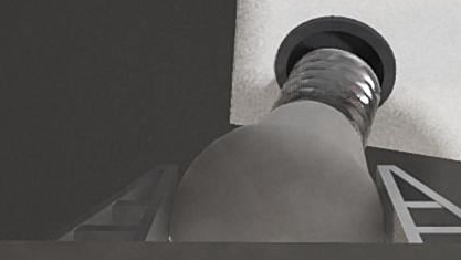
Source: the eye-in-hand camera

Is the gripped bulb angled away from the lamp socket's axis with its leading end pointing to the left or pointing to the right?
right

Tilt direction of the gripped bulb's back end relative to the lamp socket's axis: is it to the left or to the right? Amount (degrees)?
8° left

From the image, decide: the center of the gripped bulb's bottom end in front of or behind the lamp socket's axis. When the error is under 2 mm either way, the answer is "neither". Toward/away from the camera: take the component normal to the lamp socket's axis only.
neither

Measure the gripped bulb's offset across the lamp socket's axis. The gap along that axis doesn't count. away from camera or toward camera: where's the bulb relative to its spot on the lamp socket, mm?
toward camera, 0.7 mm

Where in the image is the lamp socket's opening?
(334, 72)

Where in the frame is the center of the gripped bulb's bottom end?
(335, 86)

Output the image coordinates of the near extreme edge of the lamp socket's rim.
(340, 31)

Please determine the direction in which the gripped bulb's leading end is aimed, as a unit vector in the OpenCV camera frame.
[0.30, -0.53, 0.79]

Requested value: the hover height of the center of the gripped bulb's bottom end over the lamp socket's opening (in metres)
0.0052

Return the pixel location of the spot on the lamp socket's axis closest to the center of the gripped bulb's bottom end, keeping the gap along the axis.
(332, 88)

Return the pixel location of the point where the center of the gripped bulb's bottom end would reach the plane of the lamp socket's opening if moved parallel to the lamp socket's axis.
(337, 70)

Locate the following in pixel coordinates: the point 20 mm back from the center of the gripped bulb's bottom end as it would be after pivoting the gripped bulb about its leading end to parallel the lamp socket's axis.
(324, 158)
